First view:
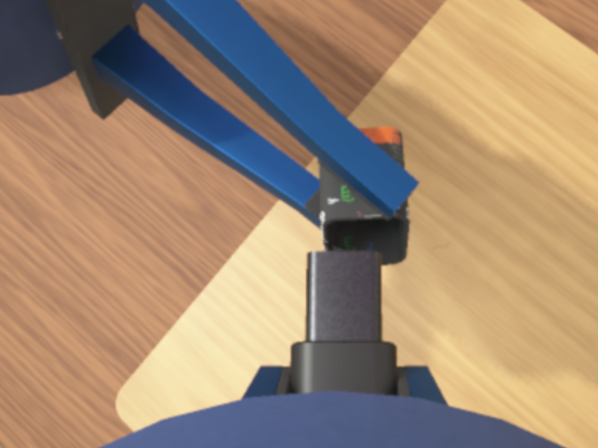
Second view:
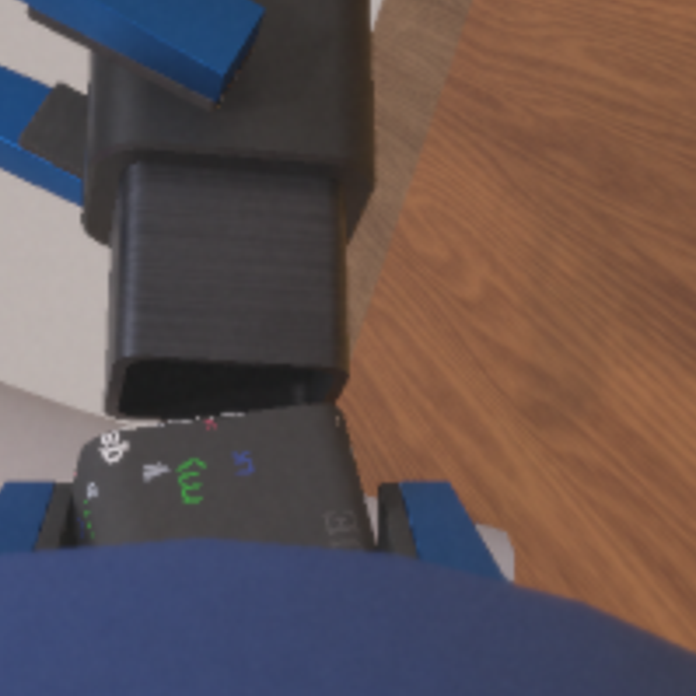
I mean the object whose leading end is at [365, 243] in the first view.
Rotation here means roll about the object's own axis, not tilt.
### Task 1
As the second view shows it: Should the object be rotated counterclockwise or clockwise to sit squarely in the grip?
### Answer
counterclockwise
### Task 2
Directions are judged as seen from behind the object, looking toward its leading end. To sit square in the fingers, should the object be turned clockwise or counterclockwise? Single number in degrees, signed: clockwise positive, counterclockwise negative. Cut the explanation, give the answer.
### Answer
-10
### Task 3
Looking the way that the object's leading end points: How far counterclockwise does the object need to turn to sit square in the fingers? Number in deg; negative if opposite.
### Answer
10
